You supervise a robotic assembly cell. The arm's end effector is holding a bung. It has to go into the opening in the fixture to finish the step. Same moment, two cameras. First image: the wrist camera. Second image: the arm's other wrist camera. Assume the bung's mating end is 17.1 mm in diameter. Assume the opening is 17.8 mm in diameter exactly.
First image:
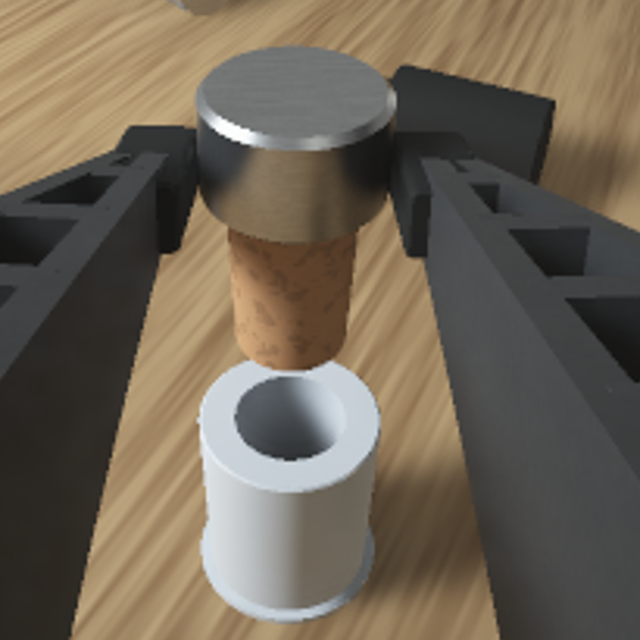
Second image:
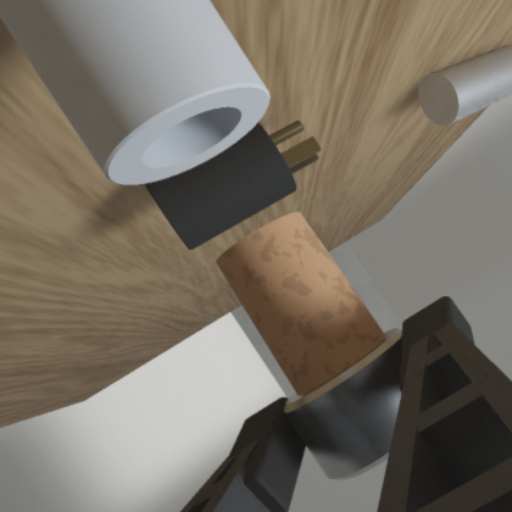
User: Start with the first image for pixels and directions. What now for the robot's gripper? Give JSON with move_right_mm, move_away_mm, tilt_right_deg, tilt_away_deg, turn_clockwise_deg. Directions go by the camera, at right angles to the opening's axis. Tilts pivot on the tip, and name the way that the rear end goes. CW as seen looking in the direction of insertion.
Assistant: {"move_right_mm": 0.1, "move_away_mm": 0.2, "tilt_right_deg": 0, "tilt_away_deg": 0, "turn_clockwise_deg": 0}
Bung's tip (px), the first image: (290, 331)
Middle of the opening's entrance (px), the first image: (290, 416)
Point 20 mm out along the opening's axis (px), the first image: (291, 329)
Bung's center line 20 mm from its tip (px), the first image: (293, 223)
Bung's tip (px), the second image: (259, 237)
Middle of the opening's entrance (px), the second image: (193, 138)
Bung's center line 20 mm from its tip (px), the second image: (324, 337)
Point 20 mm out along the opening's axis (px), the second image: (260, 239)
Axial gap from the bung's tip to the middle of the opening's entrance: 20 mm
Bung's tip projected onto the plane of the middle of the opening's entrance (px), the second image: (193, 137)
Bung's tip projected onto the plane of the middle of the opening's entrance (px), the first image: (289, 417)
